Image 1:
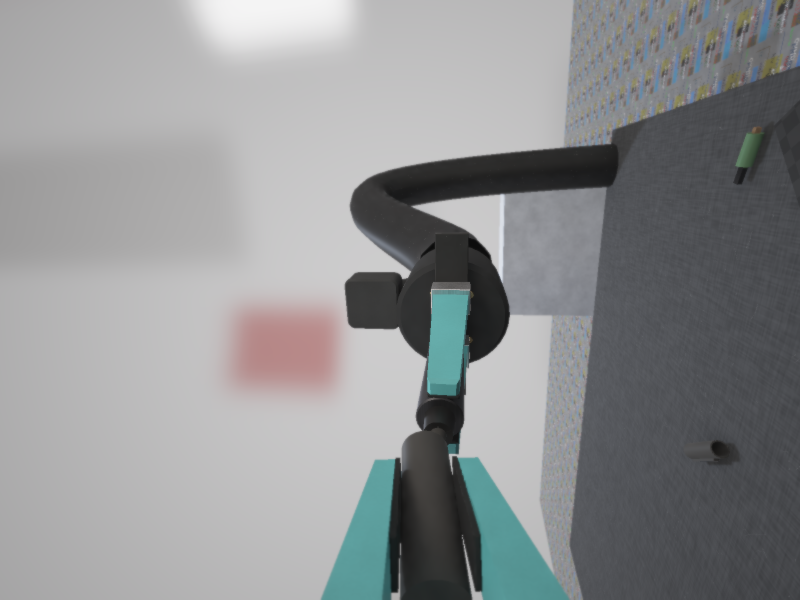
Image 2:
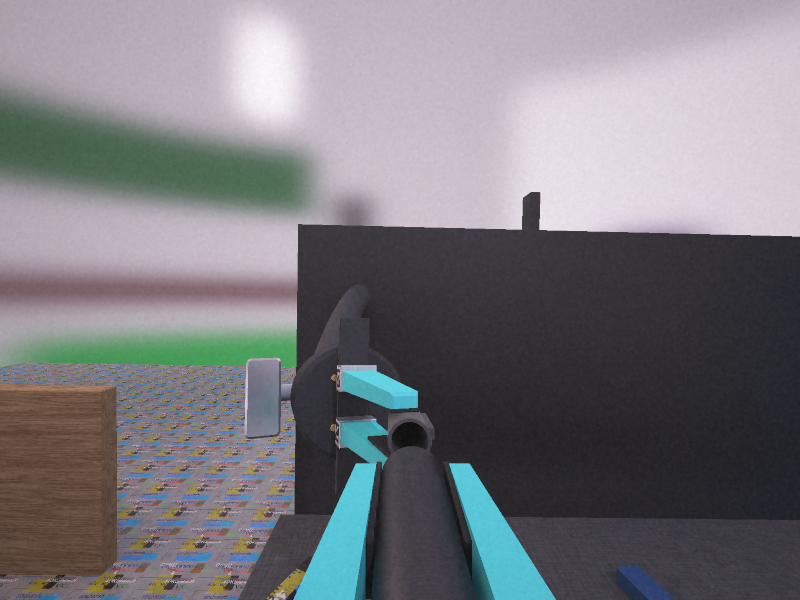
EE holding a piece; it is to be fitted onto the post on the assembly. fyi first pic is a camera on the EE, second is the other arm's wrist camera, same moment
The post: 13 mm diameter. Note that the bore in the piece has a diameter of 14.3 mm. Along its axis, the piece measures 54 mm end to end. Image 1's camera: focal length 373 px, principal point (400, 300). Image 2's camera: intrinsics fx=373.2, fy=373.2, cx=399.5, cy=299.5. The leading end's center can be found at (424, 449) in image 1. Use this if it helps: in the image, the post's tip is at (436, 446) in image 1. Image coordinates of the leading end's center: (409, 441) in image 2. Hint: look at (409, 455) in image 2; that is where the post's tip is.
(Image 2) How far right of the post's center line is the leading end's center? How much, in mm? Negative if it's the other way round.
+0.5
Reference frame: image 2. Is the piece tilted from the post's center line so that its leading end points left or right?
Right
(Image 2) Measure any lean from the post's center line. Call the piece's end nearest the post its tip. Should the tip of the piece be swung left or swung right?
It should be swung left.
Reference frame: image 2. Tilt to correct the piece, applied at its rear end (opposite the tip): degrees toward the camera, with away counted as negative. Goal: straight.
8°
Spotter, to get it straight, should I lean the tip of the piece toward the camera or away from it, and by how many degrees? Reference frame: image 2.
Away from the camera, 8°
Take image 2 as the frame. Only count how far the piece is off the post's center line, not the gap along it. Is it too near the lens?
Yes
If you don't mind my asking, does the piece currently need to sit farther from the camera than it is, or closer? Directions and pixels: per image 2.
farther
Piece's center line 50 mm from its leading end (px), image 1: (435, 590)
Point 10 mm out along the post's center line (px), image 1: (435, 466)
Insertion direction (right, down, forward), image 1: [0.16, -0.31, 0.94]
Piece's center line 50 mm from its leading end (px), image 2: (404, 419)
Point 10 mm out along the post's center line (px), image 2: (408, 444)
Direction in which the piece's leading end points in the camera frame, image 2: [0.03, -0.15, -0.99]
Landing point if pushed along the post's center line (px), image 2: (409, 443)
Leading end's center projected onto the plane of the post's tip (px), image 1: (425, 445)
